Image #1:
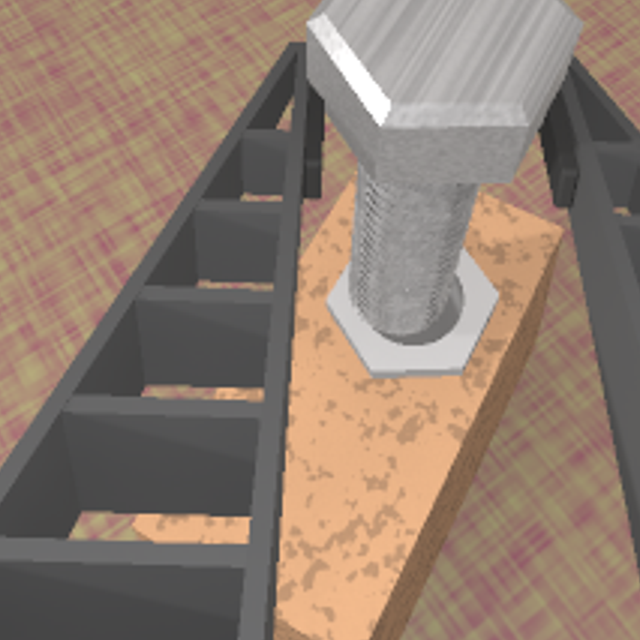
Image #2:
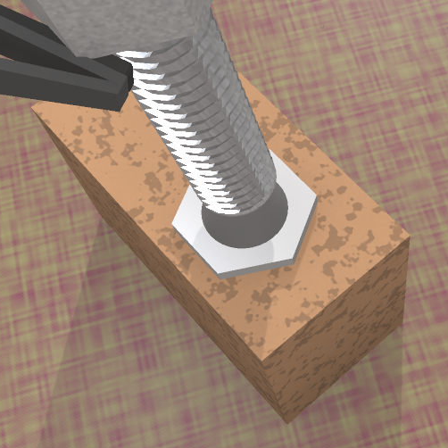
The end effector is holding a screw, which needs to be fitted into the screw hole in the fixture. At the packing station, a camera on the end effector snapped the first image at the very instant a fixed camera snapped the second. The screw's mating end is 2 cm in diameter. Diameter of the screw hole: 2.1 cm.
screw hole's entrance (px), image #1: [412, 297]
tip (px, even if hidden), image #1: [398, 289]
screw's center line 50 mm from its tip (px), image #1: [420, 165]
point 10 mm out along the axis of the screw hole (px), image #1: [413, 274]
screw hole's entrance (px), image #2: [244, 209]
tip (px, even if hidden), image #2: [236, 180]
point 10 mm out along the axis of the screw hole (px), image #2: [238, 189]
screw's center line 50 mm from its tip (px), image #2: [172, 55]
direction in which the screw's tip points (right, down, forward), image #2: [0.07, 0.37, 0.93]
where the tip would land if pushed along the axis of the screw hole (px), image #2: [241, 196]
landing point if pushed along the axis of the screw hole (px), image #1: [398, 306]
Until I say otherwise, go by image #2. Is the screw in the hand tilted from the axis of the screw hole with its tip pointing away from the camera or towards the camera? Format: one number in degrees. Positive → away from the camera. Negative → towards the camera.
1
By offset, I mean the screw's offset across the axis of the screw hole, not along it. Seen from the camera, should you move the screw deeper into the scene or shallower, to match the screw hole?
Shallower
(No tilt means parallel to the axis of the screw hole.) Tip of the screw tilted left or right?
Right
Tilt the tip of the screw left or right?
Left
